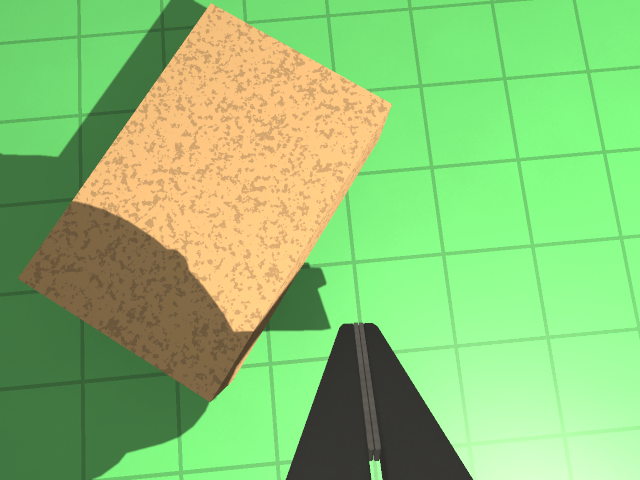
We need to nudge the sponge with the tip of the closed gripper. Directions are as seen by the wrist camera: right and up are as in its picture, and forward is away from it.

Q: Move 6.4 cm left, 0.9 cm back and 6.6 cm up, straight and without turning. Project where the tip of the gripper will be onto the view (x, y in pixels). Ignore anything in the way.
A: (97, 64)

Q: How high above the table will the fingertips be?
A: 3.8 cm

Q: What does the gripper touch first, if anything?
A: The sponge

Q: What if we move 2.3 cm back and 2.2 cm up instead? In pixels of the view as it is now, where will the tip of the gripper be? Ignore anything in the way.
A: (368, 244)

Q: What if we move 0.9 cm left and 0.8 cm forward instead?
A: (323, 321)

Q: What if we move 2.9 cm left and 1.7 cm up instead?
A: (248, 263)
